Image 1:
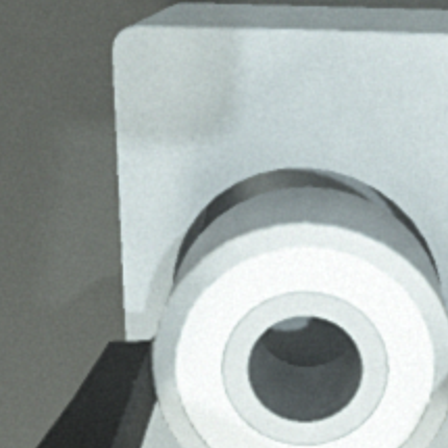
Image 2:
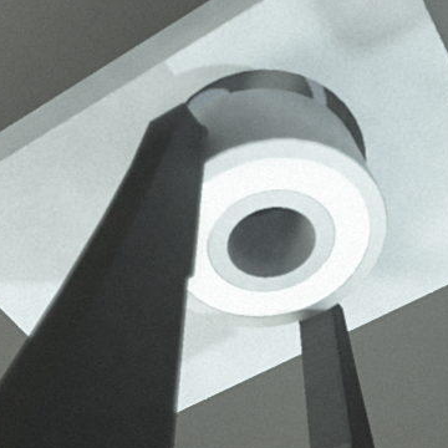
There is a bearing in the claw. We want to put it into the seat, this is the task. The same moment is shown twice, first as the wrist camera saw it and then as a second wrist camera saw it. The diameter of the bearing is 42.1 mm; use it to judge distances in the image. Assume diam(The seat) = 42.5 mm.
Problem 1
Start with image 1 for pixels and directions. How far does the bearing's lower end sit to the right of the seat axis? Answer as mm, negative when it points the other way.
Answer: 1

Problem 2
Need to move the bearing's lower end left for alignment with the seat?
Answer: yes

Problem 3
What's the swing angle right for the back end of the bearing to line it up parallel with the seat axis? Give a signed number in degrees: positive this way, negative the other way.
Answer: -6

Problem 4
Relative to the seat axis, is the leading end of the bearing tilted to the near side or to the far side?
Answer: far side

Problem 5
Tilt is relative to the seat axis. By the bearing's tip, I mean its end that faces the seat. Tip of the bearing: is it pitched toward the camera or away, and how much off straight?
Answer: Away, 4°

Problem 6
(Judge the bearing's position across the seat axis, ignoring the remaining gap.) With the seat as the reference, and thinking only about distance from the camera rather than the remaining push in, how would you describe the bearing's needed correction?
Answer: Closer to the camera

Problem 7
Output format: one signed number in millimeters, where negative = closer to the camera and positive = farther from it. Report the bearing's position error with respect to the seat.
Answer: 2
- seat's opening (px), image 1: [305, 298]
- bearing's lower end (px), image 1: [307, 318]
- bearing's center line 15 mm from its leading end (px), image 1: [305, 358]
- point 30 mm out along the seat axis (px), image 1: [272, 385]
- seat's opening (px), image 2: [262, 169]
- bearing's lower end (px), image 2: [256, 184]
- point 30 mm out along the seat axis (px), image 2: [273, 253]
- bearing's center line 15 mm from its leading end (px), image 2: [268, 230]
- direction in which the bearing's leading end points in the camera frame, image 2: [-0.13, -0.54, 0.83]
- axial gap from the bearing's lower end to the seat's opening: 3 mm
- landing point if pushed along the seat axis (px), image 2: [255, 176]
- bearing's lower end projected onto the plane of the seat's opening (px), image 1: [309, 310]

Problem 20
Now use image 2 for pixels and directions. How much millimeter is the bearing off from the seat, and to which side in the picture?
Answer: 2 mm to the left

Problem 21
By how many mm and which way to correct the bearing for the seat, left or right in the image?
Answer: 2 mm right
